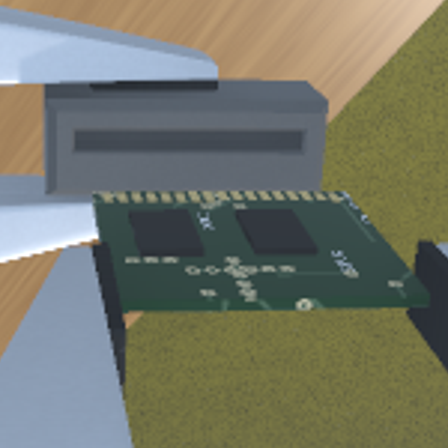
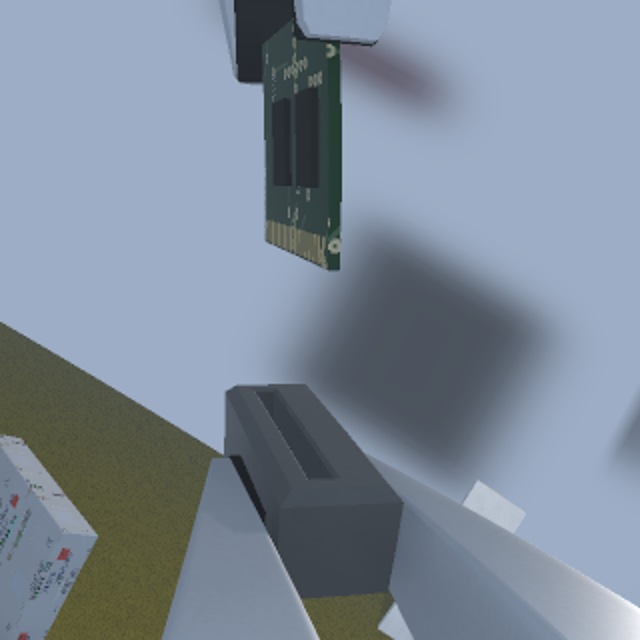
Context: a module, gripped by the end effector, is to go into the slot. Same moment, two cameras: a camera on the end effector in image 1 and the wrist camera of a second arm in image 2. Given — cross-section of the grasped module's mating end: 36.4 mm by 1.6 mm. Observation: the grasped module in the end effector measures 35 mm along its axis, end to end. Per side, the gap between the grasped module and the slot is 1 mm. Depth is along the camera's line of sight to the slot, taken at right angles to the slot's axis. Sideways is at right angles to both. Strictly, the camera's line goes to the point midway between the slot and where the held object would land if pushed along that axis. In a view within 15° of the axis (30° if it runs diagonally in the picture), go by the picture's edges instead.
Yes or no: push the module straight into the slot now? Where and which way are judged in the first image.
Yes. It's lined up and straight, so guide it straight in.
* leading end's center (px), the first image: (221,196)
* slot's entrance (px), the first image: (191,140)
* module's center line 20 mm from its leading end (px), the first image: (250,252)
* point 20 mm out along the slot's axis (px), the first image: (212,180)
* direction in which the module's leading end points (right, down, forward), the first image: [-0.01, -0.41, 0.91]
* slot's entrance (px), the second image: (289,425)
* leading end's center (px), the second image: (296,254)
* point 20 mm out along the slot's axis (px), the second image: (295,300)
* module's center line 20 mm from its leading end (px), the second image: (296,118)
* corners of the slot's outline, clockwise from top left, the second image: (255,389), (274,388), (335,476), (309,477)
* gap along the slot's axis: 26.9 mm
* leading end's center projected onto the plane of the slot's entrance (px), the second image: (289,425)
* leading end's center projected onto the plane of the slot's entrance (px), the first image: (191,140)
